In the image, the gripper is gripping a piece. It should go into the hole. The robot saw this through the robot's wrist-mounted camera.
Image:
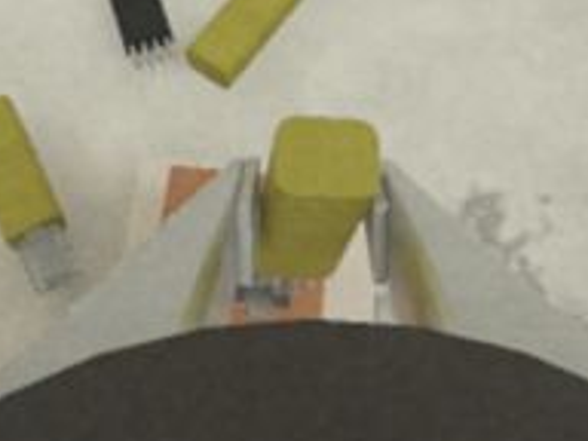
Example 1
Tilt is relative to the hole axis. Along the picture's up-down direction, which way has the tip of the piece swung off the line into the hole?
Downward
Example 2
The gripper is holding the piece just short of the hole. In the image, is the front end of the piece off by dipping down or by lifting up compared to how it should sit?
down
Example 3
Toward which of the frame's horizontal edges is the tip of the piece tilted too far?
Toward the bottom edge
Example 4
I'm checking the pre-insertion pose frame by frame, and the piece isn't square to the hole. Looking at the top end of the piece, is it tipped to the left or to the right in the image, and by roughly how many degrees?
To the right, about 6°
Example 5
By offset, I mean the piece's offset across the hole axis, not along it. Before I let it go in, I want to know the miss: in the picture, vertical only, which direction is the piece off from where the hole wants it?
Up
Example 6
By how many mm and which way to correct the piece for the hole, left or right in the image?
5 mm left
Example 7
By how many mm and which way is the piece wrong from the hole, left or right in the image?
5 mm right
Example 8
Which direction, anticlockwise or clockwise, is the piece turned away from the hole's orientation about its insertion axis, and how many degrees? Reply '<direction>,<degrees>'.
anticlockwise,5
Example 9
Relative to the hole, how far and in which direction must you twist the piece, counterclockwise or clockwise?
Twist it 5° clockwise.
